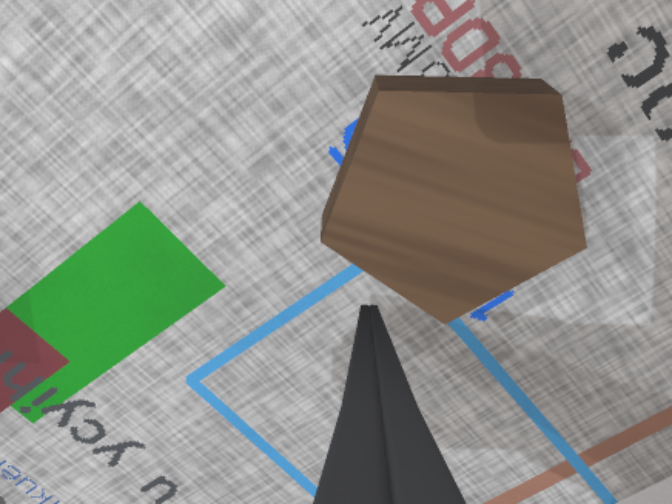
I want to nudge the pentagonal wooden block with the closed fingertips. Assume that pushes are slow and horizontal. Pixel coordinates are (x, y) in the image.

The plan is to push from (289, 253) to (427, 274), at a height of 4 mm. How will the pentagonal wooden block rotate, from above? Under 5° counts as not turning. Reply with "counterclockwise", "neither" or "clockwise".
counterclockwise
